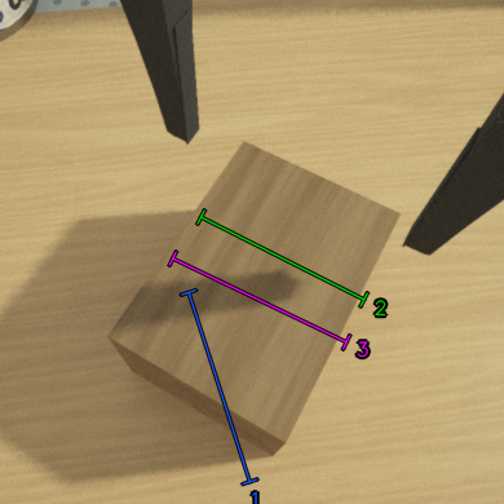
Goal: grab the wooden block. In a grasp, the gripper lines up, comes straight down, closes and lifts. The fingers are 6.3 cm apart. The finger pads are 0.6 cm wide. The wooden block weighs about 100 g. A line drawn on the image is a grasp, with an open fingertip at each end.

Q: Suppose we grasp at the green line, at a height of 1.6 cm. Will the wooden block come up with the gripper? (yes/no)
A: yes
